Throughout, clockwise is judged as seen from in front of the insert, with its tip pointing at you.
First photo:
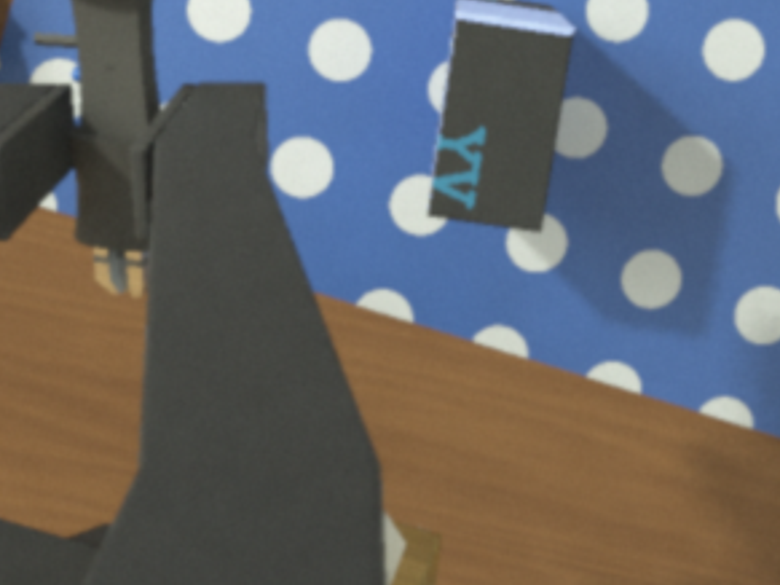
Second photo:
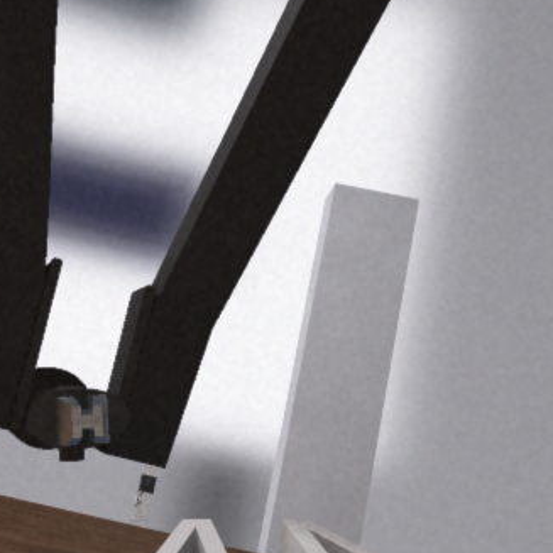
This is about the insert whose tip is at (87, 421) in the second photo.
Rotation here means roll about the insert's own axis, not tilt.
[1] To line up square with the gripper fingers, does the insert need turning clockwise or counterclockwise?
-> clockwise
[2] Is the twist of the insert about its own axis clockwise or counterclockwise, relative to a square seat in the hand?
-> counterclockwise
